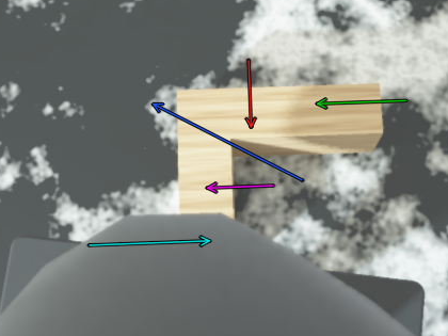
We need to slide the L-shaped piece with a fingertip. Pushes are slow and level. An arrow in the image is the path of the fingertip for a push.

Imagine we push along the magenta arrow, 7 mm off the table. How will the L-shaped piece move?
It slides, and turns clockwise by about 10° (seen from above).
